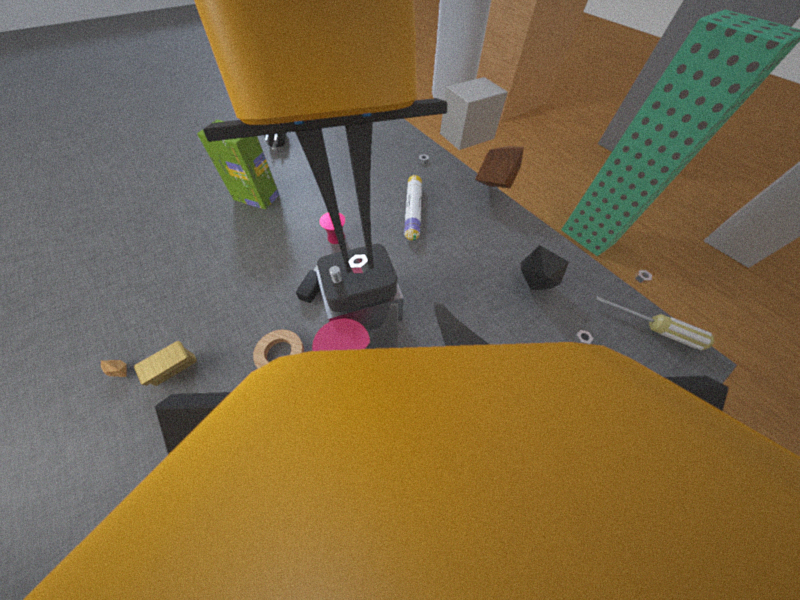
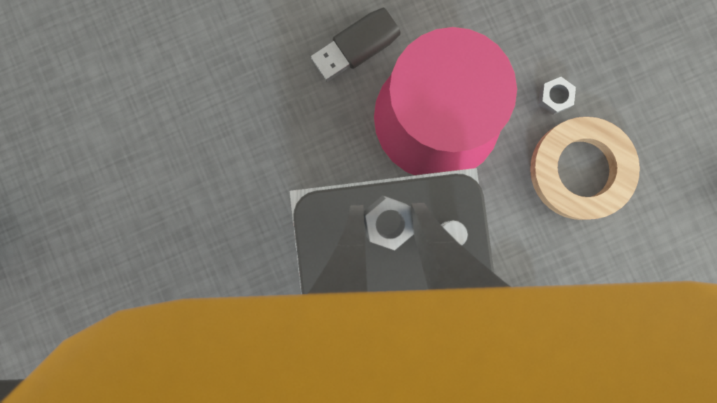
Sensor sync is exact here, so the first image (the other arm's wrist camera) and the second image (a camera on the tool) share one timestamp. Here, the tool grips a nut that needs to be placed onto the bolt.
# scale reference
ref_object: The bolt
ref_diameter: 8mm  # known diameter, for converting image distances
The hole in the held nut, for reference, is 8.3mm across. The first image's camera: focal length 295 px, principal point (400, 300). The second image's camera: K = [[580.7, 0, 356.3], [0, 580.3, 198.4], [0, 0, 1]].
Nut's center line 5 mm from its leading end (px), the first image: (358, 262)
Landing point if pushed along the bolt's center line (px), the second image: (386, 220)
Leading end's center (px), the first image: (360, 267)

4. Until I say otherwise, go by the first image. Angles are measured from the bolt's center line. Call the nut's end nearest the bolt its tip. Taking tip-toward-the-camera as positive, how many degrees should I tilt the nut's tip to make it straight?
-11 degrees
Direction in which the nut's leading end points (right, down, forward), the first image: [0.16, 0.65, 0.74]

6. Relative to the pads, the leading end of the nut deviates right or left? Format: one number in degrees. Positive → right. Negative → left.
+7
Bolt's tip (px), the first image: (334, 269)
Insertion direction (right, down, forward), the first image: [-0.02, 0.54, 0.84]
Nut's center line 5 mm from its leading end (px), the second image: (389, 223)

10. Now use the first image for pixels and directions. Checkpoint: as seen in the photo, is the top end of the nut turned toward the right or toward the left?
left
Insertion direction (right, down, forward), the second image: [0.02, 0.06, 1.00]
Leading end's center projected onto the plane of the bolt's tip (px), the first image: (360, 269)
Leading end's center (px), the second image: (386, 220)
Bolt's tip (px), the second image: (454, 234)
